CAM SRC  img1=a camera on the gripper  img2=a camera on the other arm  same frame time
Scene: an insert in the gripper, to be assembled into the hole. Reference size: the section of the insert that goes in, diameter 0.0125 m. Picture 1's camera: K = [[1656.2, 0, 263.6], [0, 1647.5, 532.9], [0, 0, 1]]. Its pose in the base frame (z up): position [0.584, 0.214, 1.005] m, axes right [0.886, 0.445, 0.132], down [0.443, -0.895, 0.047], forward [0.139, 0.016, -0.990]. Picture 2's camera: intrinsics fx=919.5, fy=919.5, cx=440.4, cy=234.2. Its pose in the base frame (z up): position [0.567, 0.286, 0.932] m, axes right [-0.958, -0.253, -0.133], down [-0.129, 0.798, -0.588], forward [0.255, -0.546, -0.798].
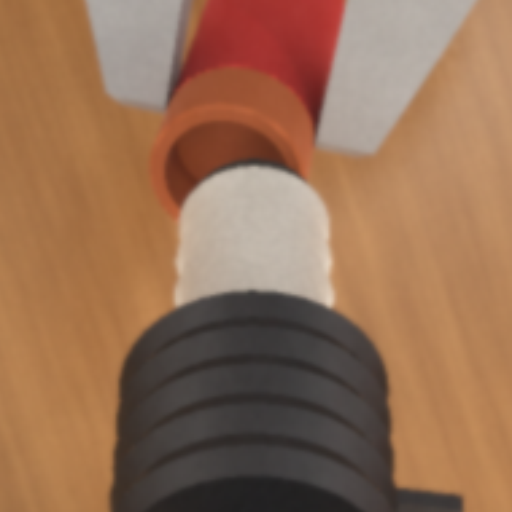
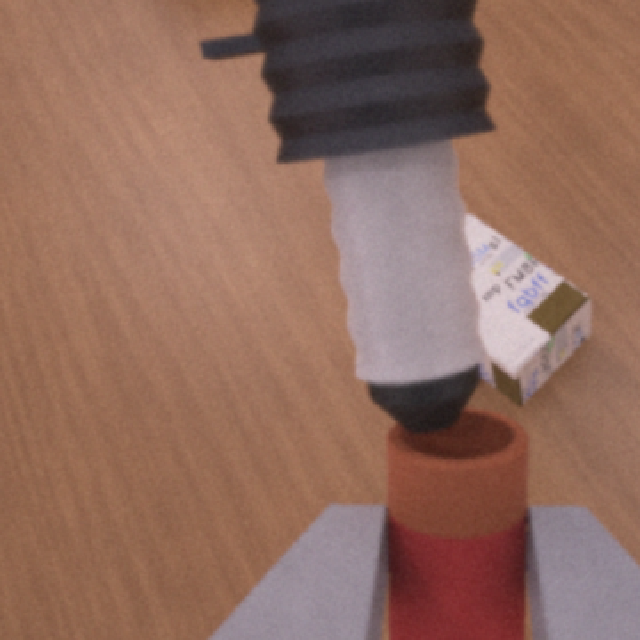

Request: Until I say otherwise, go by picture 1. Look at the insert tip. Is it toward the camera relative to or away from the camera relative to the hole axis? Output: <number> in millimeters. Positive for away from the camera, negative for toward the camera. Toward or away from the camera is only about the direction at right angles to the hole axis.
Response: -1
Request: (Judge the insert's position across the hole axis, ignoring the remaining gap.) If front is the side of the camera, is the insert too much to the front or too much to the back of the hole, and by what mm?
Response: Too much to the front, 1 mm.
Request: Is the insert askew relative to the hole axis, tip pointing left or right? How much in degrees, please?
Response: Left, 9°
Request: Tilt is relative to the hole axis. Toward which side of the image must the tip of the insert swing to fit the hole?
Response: Right
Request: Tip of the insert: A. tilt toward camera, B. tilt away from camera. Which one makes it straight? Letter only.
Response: B
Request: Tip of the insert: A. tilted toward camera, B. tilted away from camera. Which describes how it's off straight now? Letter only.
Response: A
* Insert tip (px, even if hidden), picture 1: (254, 185)
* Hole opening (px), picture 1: (226, 177)
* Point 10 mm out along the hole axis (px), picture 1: (211, 230)
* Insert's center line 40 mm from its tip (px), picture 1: (253, 468)
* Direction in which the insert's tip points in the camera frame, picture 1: [0.00, -0.74, 0.68]
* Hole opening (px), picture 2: (457, 433)
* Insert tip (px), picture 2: (431, 423)
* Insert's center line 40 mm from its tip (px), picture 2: (373, 60)
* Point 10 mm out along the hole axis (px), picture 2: (457, 348)
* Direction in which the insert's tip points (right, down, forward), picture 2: [0.15, 0.98, 0.14]
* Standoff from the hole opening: 2 mm
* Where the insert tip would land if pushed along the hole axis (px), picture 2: (431, 436)
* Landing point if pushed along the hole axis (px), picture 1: (256, 178)
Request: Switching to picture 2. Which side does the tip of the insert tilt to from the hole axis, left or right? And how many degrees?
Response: Right, 9°
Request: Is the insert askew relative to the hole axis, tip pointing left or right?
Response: Right
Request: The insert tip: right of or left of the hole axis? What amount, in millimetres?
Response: Left, 3 mm
